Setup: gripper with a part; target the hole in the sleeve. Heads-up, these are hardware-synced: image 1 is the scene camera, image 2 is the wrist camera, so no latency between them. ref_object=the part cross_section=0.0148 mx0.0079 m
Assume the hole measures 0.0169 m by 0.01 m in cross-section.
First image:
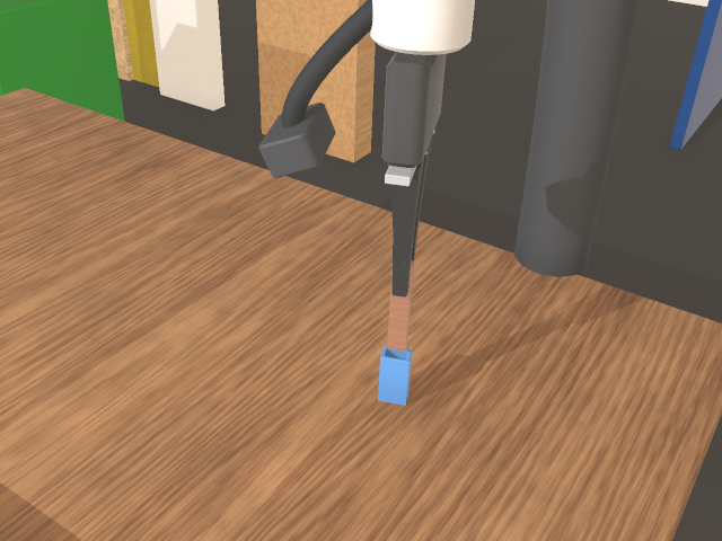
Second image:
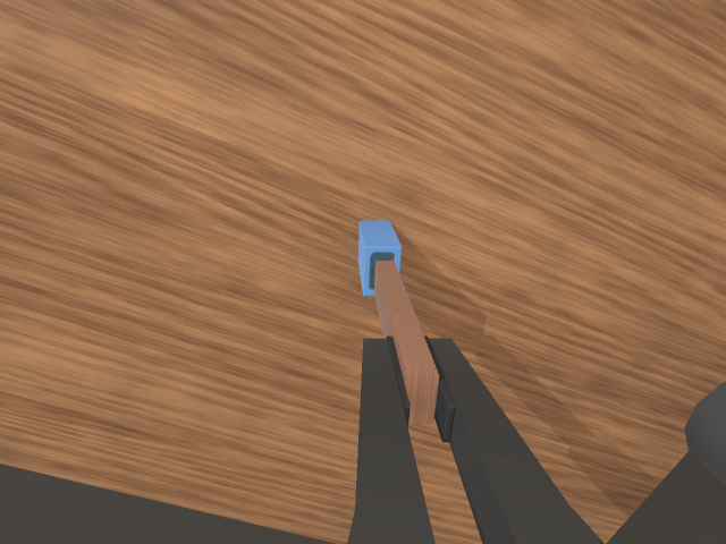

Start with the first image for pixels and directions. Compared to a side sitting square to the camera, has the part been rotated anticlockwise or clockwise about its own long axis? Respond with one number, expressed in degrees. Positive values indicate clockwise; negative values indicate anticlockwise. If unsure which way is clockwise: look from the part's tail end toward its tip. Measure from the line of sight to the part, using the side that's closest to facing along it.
8
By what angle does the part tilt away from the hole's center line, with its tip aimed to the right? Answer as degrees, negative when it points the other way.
0
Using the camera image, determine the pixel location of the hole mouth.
(396, 353)
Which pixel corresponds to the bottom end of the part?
(397, 346)
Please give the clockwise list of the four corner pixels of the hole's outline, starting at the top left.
(386, 347), (408, 351), (406, 359), (384, 355)
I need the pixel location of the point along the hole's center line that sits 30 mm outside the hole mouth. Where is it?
(398, 321)
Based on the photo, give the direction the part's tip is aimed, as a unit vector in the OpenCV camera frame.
[-0.03, 0.84, 0.54]
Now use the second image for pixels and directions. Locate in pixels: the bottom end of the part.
(384, 277)
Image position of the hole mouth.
(382, 272)
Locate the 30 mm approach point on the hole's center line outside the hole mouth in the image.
(391, 303)
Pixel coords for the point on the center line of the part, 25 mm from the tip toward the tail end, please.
(392, 305)
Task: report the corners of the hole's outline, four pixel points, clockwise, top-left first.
(371, 252), (395, 253), (392, 290), (369, 290)
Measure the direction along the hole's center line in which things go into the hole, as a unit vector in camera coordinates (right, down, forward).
[-0.05, -0.37, 0.93]
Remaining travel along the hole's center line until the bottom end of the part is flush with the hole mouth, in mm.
6.4 mm
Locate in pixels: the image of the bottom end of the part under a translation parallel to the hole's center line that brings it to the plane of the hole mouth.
(382, 272)
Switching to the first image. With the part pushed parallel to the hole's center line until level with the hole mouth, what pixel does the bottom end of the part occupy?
(396, 353)
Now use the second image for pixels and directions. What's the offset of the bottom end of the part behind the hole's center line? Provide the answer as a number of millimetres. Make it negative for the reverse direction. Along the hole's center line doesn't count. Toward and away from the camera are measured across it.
0.1
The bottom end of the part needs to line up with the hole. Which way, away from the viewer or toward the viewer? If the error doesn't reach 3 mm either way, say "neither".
neither
